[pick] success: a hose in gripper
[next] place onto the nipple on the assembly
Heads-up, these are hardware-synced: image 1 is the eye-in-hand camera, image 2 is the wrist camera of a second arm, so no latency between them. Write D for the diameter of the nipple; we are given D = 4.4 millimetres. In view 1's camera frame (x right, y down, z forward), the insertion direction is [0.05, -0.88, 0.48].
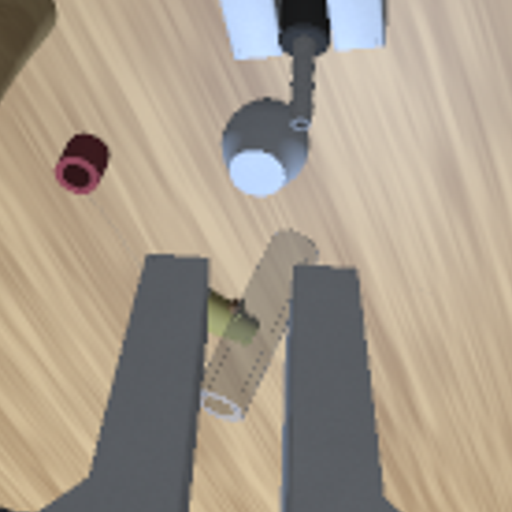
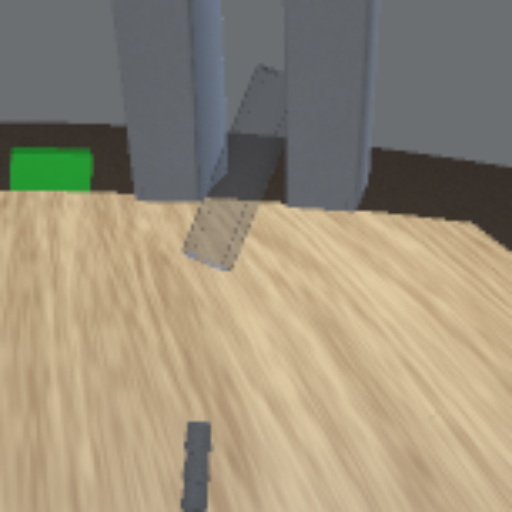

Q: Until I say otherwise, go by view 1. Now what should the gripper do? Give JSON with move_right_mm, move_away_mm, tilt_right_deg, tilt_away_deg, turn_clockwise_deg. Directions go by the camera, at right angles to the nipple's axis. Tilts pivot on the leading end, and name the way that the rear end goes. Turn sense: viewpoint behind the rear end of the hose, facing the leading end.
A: {"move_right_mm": -0.2, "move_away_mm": 1.4, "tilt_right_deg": 20, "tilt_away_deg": 5, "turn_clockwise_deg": 0}
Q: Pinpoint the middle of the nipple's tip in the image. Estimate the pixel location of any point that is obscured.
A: [300, 124]
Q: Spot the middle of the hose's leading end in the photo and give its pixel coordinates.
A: [296, 245]
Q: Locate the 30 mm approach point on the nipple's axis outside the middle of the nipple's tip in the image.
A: [293, 278]
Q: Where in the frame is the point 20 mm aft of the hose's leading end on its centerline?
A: [246, 347]
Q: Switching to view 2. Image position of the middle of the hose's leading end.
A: [206, 261]
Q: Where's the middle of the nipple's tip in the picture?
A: [199, 422]
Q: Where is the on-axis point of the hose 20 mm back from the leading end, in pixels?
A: [256, 139]
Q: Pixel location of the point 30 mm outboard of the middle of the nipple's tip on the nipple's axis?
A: [211, 228]
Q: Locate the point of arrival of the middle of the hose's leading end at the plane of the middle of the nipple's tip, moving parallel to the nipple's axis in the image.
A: [196, 423]
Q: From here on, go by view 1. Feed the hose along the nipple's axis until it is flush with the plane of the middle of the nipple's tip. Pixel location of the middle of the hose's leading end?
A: [302, 119]
